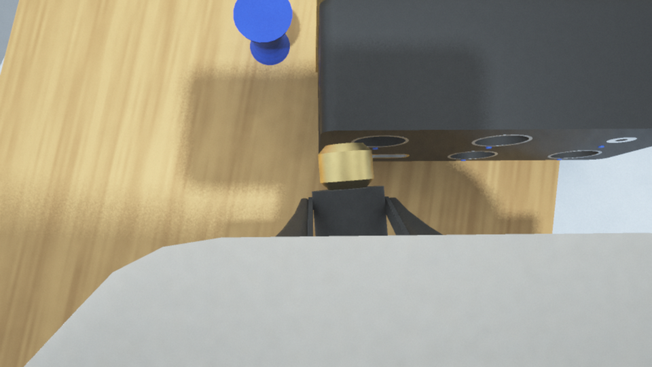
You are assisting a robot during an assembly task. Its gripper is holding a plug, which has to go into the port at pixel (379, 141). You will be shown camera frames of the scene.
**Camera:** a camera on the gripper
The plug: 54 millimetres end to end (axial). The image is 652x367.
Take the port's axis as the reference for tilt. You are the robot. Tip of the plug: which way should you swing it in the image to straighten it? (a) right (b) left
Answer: a
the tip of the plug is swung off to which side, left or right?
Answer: left
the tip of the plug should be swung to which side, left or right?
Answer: right
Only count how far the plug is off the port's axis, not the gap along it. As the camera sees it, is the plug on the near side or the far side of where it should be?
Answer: the near side
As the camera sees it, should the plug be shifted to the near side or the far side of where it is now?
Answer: the far side
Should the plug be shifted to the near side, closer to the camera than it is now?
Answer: No
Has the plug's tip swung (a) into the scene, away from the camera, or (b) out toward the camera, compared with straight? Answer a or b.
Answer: b
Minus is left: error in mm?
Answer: -12 mm
